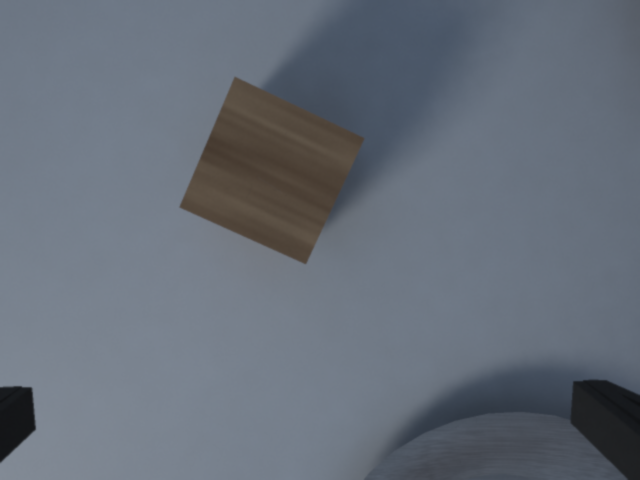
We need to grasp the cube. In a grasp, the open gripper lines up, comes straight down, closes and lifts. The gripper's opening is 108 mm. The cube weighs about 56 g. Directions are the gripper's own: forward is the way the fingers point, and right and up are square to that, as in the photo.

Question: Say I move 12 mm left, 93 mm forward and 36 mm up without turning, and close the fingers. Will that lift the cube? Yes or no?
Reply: Yes

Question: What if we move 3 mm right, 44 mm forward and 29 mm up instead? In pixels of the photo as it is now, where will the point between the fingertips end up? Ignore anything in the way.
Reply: (318, 232)

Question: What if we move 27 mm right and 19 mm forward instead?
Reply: (420, 366)
